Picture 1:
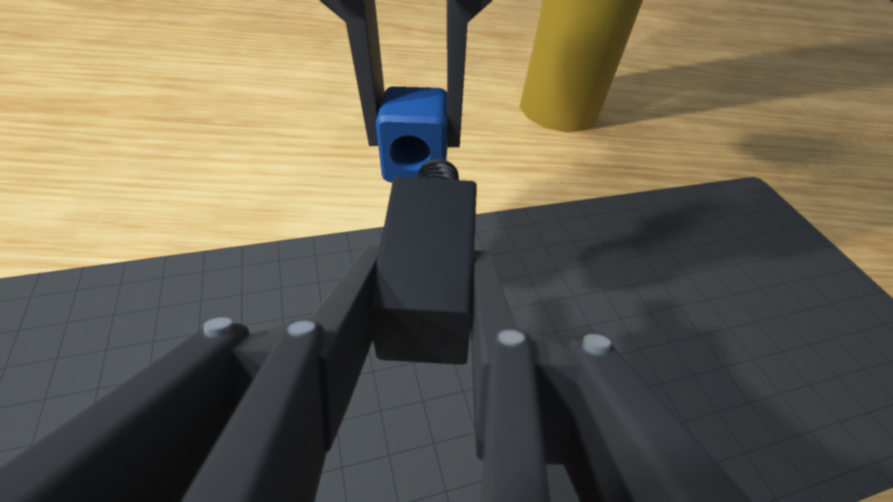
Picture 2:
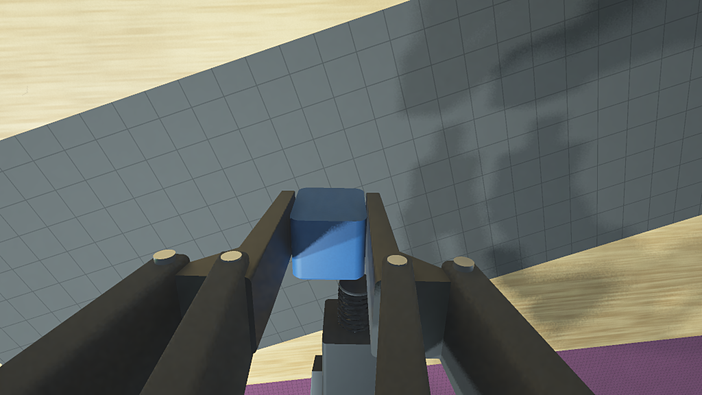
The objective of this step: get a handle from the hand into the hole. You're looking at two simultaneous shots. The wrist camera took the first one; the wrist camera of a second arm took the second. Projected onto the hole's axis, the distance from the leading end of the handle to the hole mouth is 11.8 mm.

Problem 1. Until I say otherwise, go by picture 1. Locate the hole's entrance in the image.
(410, 153)
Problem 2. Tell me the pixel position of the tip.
(438, 174)
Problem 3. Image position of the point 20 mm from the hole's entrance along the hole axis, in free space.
(404, 184)
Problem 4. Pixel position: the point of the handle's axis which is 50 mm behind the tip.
(427, 276)
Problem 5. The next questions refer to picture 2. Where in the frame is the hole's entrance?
(328, 259)
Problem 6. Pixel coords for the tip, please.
(356, 282)
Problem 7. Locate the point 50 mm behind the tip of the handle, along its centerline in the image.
(352, 368)
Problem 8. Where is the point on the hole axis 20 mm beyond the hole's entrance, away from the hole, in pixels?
(328, 299)
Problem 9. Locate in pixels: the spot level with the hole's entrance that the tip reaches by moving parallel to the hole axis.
(357, 258)
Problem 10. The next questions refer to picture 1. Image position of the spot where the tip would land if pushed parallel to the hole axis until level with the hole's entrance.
(440, 156)
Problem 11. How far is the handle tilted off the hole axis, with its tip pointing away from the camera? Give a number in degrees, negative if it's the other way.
-1
